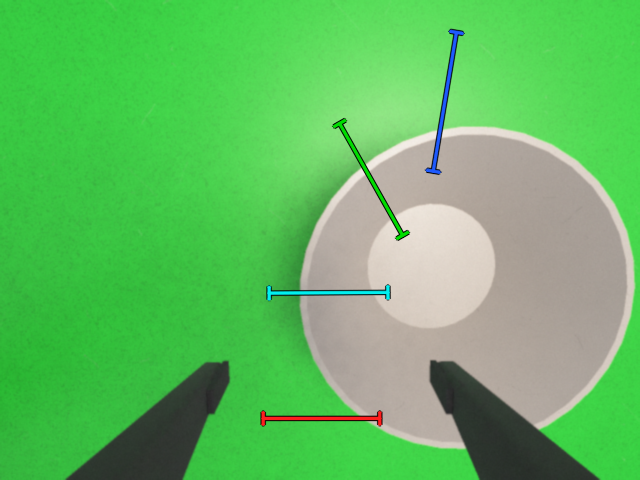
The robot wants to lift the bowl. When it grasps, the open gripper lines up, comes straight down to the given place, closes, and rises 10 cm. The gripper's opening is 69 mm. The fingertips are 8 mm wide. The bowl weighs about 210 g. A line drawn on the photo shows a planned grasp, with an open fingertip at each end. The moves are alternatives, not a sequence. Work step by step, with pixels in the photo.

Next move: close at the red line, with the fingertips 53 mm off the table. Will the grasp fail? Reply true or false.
Open fingertips: [263, 418] and [379, 418]
Way in: a finger hits the bowl at [398, 434].
Answer: true

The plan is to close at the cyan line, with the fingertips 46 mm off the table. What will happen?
Open fingertips: [269, 293] and [387, 292]
Way in: clear.
The fingers overlap it by 28 mm from their tips.
Width at the pads: 14 mm
Once gripped, the pads press on it about 15° from head-on.
Weight: about 210 g
Center of mass: [442, 277], 75 mm horizontally from the middle of where it's gripped
That's more twist than the pads can resist.
Answer: It swings in the fingers, since they grip too far from its center of mass.
